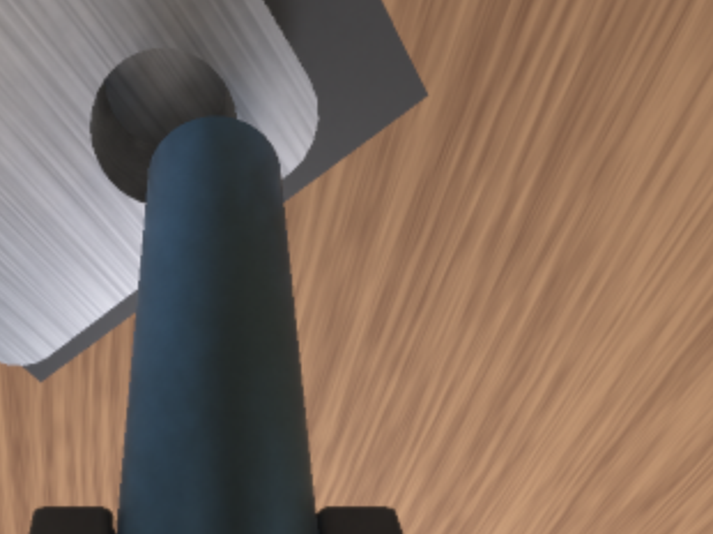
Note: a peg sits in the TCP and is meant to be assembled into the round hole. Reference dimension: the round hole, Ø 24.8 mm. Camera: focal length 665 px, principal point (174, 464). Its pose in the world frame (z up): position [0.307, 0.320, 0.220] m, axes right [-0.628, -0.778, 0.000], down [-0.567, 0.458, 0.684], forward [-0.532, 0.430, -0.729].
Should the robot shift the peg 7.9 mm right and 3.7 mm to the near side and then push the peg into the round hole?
Not yet. That move goes the wrong way. Swing the peg's rear end 2° right and 12° to the near side, pivoting on its leading end. Shift the peg 7.9 mm left and 3.7 mm to the near side. Then push it straight in.
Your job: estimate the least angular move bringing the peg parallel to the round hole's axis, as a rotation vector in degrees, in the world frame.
[9, 9, 0]
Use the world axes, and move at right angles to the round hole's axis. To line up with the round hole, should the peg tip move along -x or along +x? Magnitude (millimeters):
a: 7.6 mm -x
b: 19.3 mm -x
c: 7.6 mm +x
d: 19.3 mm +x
c
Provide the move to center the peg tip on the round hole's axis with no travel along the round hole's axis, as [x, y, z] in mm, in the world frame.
[7.6, 4.3, 0.0]
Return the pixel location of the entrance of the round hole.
(164, 133)
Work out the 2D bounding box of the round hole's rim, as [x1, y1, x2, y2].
[90, 47, 237, 206]
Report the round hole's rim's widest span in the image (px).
159 px
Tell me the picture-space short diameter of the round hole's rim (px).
147 px
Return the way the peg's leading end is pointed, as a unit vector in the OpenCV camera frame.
[0.03, -0.83, 0.56]
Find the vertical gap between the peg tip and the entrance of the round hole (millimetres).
10.0 mm
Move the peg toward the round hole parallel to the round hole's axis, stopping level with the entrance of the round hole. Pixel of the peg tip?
(211, 153)
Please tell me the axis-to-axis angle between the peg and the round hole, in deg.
13°
